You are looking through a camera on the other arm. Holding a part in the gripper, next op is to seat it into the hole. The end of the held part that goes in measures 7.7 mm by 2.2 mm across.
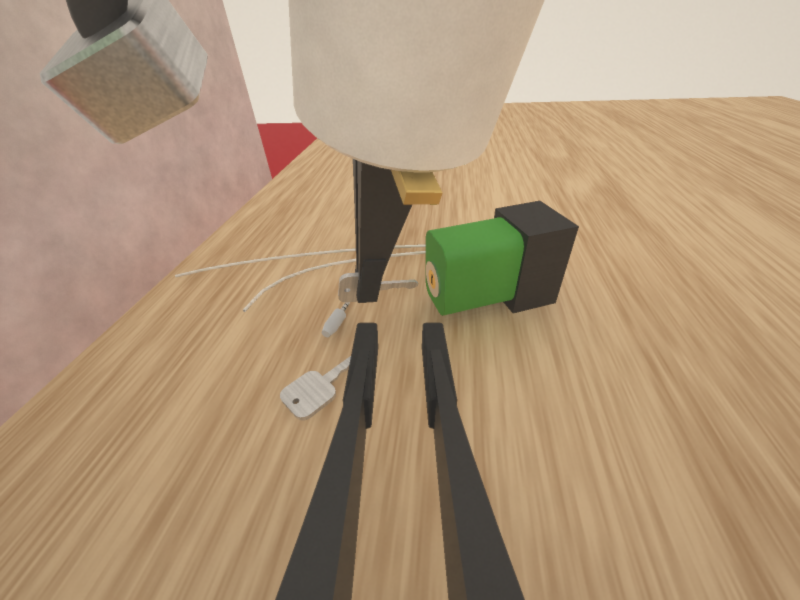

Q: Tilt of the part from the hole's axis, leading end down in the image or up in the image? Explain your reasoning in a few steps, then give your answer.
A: Leading end at (417, 283)
50 mm back along its center line: (346, 288)
If it were straight, that would be at (346, 299)
The difference has a component of 10.5 px up in the image
At about 1.51 px/mm, that's 10.5 / 1.51 = 7.0 mm
Its rear end leans asin(7.0 / 50) = 8° that way, so its leading end points down in the image
Answer: down
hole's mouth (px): (432, 279)
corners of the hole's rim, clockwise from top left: (431, 273), (432, 275), (432, 285), (431, 283)
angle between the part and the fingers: 90°
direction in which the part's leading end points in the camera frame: [0.96, -0.07, 0.28]
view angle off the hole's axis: 73°
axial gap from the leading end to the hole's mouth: 10.4 mm
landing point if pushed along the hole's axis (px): (431, 280)
